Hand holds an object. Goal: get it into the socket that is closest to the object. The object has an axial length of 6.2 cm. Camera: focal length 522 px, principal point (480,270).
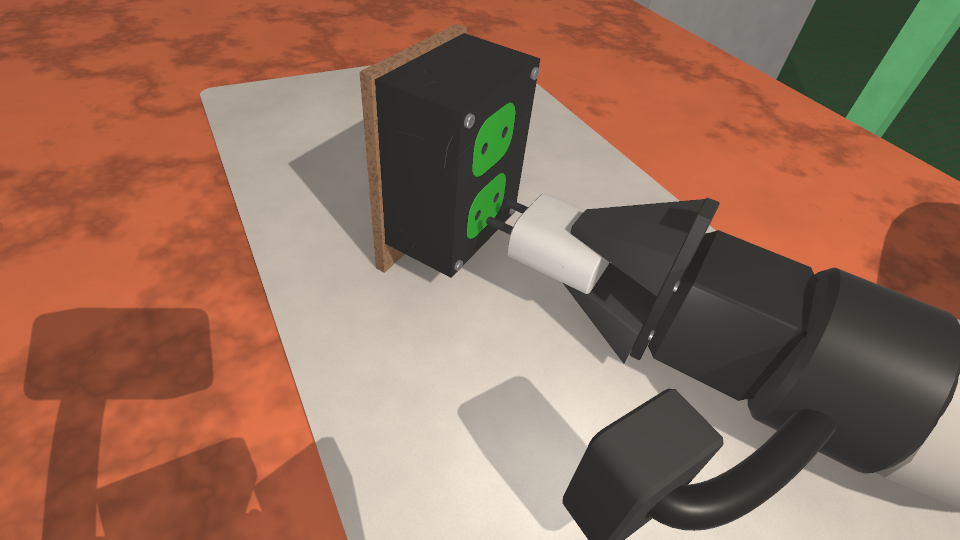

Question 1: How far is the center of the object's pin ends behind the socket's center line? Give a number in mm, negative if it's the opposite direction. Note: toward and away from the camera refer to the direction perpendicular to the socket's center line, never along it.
0.0

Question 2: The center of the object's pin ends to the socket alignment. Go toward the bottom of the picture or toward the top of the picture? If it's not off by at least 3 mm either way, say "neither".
neither

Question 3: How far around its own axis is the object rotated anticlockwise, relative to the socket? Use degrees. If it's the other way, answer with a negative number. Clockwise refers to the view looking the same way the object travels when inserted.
0

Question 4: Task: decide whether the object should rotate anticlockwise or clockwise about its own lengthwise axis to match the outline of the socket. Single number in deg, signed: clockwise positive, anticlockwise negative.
0
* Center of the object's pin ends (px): (497,210)
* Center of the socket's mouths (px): (487,206)
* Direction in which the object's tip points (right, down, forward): [-0.84, -0.43, 0.33]
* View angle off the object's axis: 70 degrees

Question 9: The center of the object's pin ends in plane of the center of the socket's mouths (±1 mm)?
No
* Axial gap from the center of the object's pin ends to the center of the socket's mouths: 6.1 mm
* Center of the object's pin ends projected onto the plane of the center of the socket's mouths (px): (487,206)
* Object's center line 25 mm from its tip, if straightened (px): (538,229)
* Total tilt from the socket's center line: 0 degrees
